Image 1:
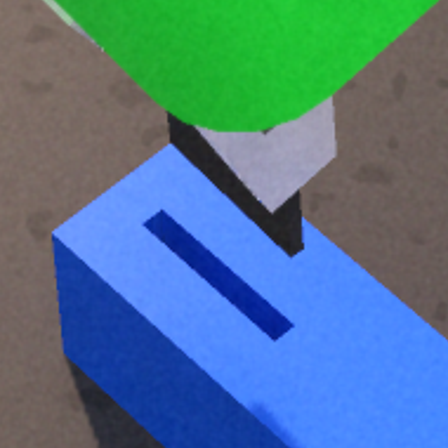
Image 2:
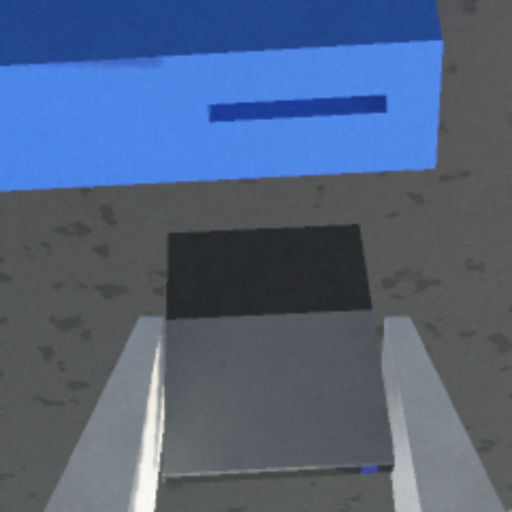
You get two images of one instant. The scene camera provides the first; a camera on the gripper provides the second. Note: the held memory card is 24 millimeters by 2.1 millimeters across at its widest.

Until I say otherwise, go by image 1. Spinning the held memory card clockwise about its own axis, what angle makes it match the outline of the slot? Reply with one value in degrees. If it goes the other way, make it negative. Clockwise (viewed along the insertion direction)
-4
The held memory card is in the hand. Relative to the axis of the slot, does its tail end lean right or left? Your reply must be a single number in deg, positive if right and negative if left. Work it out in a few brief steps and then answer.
Leading end at x=236, y=196
10 mm back along its center line: x=231, y=146
If it were straight, that would be at x=235, y=148
The difference has a component of 4.0 px left
At about 8.2 px/mm, that's 4.0 / 8.2 = 0.5 mm
Its tail end leans asin(0.5 / 10) = 3° that way, so its leading end points right
Answer: -3
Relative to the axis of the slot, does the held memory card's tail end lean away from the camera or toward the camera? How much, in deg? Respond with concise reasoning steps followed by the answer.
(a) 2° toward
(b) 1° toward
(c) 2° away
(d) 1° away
Leading end at x=236, y=196
10 mm back along its center line: x=231, y=146
If it were straight, that would be at x=235, y=148
The difference has a component of 2.3 px away from the camera
At about 6.58 px/mm, that's 2.3 / 6.58 = 0.3 mm
Its tail end leans asin(0.3 / 10) = 2° that way, so its leading end points toward the camera
Answer: c
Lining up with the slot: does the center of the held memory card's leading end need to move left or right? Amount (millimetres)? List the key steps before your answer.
Leading end at x=236, y=196, slot at x=217, y=274
Gap along the axis ≈ 22.3 mm
Pushed straight in, it lands at x=237, y=297
Its miss has a component of 20.0 px right
Scale that way ≈ 7.67 px/mm
Offset = 20.0 / 7.67 = 2.6 mm
Answer: 2.6 mm left
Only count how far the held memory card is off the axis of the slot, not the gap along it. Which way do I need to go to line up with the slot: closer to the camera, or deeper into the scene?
Deeper into the scene.
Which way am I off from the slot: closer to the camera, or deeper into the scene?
Closer to the camera.
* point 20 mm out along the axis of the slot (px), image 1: x=215, y=183
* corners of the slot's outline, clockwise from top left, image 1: x=141, y=224, x=162, y=209, x=295, y=325, x=274, y=341
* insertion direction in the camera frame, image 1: [-0.01, 0.66, 0.76]
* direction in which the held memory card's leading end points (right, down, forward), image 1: [0.04, 0.68, 0.73]
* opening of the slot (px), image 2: x=297, y=108
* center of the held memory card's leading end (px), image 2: x=264, y=232
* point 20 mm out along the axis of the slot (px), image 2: x=299, y=219
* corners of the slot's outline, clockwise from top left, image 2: x=205, y=104, x=387, y=94, x=387, y=112, x=209, y=122
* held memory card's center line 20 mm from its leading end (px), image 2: x=273, y=372
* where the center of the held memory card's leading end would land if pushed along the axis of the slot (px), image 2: x=265, y=107
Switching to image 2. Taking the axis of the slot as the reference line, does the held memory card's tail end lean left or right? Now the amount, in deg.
3° right
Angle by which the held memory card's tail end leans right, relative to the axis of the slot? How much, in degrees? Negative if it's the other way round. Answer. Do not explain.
3
